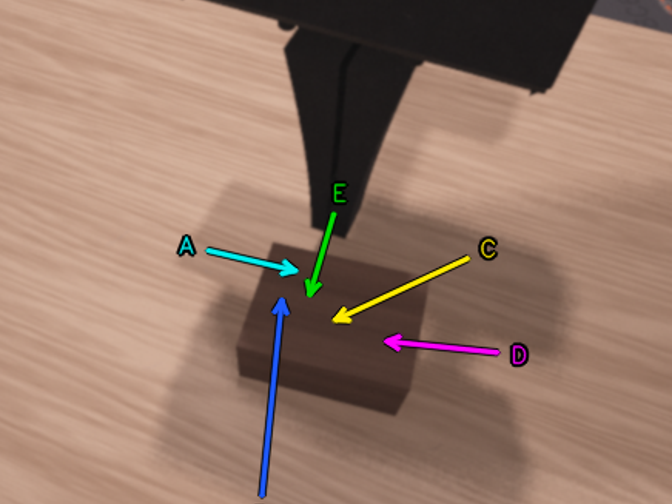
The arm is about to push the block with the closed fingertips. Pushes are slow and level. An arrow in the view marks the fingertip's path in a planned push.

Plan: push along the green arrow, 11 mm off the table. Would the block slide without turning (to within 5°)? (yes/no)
no
